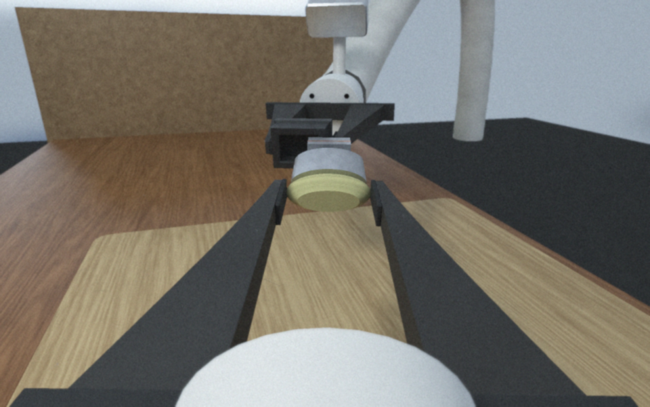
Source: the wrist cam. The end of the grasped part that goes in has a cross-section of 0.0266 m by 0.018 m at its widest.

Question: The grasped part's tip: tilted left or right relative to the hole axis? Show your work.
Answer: Tip at (329, 150)
50 mm back along its center line: (328, 179)
If it were straight, that would be at (315, 177)
The difference has a component of 13.6 px right
At about 1.82 px/mm, that's 13.6 / 1.82 = 7.5 mm
Its tail end leans asin(7.5 / 50) = 9° that way, so its tip points left
Final answer: left
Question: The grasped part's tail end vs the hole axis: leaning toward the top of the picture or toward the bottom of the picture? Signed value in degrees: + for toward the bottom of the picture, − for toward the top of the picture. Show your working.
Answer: Tip at (329, 150)
50 mm back along its center line: (328, 179)
If it were straight, that would be at (315, 177)
The difference has a component of 1.7 px toward the bottom of the picture
At about 1.73 px/mm, that's 1.7 / 1.73 = 1.0 mm
Its tail end leans asin(1.0 / 50) = 1° that way, so its tip points toward the top of the picture
Final answer: 1
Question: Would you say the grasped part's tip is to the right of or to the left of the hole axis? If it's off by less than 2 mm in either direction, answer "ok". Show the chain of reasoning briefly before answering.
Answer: Tip at (329, 150), hole at (298, 149)
Gap along the axis ≈ 2.2 mm
Pushed straight in, it lands at (329, 149)
Its miss has a component of 31.2 px right
Scale that way ≈ 1.48 px/mm
Offset = 31.2 / 1.48 = 21.1 mm
Final answer: right
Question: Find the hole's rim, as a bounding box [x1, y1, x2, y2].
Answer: [278, 135, 318, 162]
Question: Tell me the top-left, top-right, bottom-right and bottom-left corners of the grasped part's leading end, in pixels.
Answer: (309, 137), (348, 137), (347, 163), (309, 162)
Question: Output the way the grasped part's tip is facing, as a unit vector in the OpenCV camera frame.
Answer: [0.01, -0.42, 0.91]
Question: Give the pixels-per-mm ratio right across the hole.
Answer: 1.5
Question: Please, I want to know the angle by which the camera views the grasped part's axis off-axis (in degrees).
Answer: 18°
